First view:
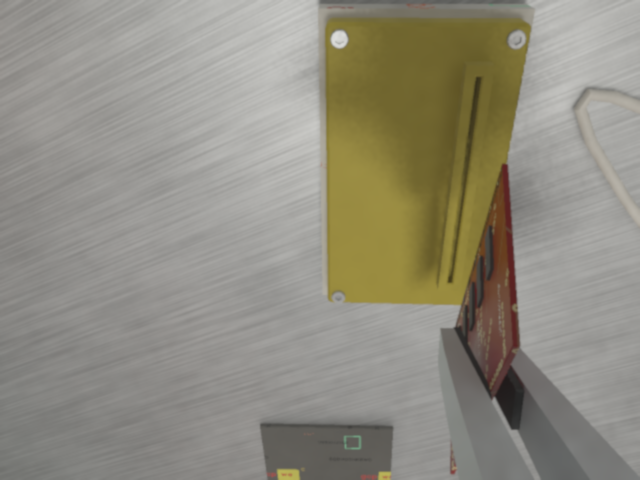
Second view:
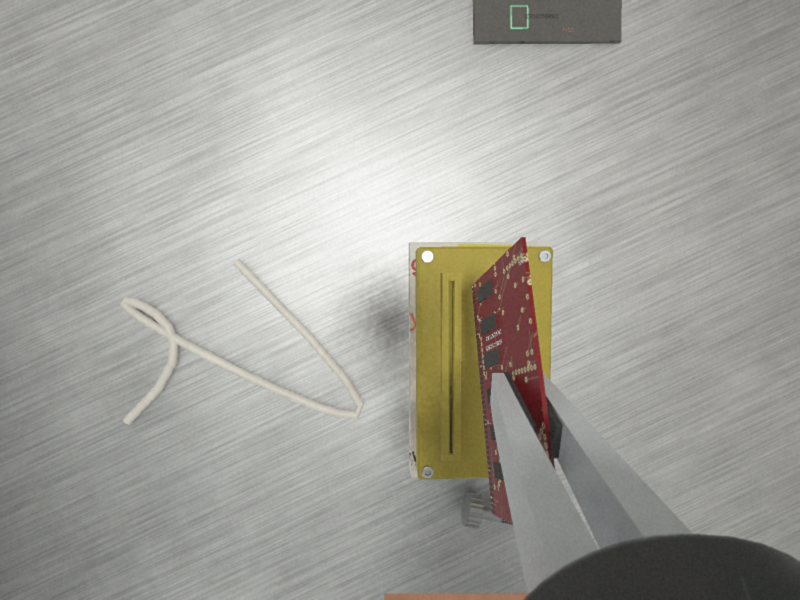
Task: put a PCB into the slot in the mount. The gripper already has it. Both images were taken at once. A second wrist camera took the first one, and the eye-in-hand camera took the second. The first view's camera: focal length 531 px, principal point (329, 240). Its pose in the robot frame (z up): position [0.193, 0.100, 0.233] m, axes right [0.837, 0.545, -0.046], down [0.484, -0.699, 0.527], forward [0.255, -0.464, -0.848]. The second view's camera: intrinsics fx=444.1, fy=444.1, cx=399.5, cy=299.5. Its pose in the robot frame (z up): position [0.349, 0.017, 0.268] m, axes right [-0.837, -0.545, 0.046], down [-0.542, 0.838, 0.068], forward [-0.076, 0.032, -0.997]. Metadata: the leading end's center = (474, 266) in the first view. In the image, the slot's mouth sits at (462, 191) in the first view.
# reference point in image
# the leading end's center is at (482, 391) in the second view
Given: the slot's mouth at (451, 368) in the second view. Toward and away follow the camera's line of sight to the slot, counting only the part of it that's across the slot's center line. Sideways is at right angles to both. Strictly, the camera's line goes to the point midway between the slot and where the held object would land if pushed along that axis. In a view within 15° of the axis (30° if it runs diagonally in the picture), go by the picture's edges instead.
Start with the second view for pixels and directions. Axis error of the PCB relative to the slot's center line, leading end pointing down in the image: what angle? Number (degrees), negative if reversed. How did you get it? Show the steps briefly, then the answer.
Leading end at (482, 391)
50 mm back along its center line: (534, 379)
If it were straight, that would be at (519, 435)
The difference has a component of 52.2 px up in the image
At about 3.09 px/mm, that's 52.2 / 3.09 = 16.9 mm
Its rear end leans asin(16.9 / 50) = 20° that way, so its leading end points down in the image
Answer: 20

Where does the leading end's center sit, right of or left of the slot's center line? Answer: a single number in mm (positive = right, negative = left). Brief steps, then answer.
Leading end at (482, 391), slot at (451, 368)
Gap along the axis ≈ 53.0 mm
Pushed straight in, it lands at (460, 365)
Its miss has a component of 8.4 px right
Scale that way ≈ 1.82 px/mm
Offset = 8.4 / 1.82 = 4.6 mm
Answer: 4.6

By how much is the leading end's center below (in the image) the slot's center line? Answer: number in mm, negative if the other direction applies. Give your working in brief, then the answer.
Leading end at (482, 391), slot at (451, 368)
Gap along the axis ≈ 53.0 mm
Pushed straight in, it lands at (460, 365)
Its miss has a component of 3.2 px up in the image
Scale that way ≈ 1.81 px/mm
Offset = 3.2 / 1.81 = 1.8 mm
Answer: -1.8

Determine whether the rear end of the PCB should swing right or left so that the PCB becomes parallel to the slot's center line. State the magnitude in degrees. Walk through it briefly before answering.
Leading end at (482, 391)
50 mm back along its center line: (534, 379)
If it were straight, that would be at (519, 435)
The difference has a component of 17.8 px right
At about 3.1 px/mm, that's 17.8 / 3.1 = 5.7 mm
Its rear end leans asin(5.7 / 50) = 7° that way, so its leading end points left
Answer: Left, 7 deg
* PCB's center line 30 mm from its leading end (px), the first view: (475, 346)
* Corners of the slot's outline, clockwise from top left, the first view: (475, 81), (481, 81), (452, 280), (448, 280)
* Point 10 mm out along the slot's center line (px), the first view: (467, 202)
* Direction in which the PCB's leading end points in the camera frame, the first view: [0.16, -0.78, 0.61]
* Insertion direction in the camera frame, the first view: [0.05, -0.53, 0.85]
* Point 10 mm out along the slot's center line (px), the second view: (454, 372)
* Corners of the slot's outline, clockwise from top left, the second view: (449, 284), (453, 284), (453, 450), (449, 450)
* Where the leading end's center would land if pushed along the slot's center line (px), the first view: (451, 195)
